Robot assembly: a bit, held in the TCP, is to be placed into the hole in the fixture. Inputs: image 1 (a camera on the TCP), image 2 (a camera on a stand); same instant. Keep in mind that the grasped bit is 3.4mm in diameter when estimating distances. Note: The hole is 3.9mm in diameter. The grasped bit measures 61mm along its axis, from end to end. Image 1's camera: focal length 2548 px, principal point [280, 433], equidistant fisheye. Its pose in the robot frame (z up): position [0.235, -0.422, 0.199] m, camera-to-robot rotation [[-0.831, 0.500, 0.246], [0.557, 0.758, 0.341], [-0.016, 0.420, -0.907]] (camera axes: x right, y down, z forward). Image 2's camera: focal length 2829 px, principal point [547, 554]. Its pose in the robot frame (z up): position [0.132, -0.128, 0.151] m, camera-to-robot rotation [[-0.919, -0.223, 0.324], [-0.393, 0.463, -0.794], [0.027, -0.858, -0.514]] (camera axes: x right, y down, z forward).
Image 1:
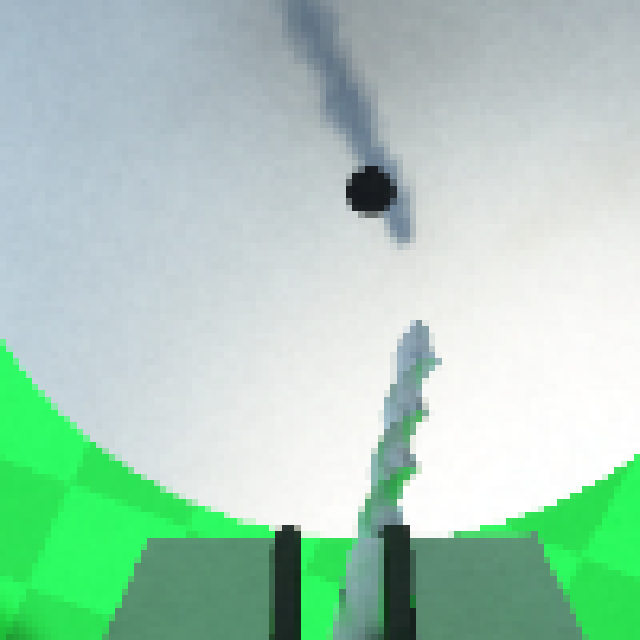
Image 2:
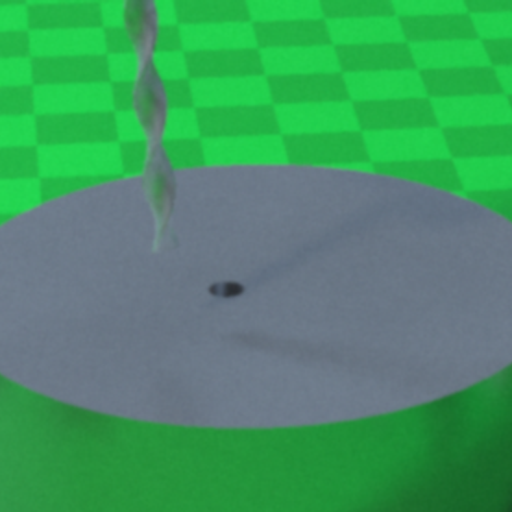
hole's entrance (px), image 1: [370, 191]
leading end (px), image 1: [421, 341]
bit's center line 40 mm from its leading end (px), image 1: [366, 609]
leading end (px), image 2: [166, 248]
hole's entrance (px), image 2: [226, 289]
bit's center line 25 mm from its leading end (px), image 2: [139, 9]
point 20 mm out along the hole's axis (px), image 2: [220, 113]
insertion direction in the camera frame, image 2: [-0.03, 0.86, 0.51]
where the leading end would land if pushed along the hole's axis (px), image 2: [169, 320]
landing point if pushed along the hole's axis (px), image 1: [417, 299]
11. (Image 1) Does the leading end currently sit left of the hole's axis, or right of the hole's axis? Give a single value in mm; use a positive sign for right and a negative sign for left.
3.0
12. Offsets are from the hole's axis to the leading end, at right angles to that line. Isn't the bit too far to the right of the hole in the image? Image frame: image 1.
Yes
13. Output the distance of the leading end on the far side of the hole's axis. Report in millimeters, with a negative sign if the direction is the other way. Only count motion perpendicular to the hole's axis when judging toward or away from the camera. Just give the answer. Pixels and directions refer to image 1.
8.9
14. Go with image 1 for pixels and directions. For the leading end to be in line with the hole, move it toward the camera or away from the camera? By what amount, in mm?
toward, 8.9 mm
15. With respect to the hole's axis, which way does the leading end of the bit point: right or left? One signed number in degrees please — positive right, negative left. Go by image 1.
7
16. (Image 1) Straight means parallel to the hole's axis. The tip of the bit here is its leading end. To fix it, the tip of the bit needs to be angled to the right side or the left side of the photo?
It needs to be angled to the left side.
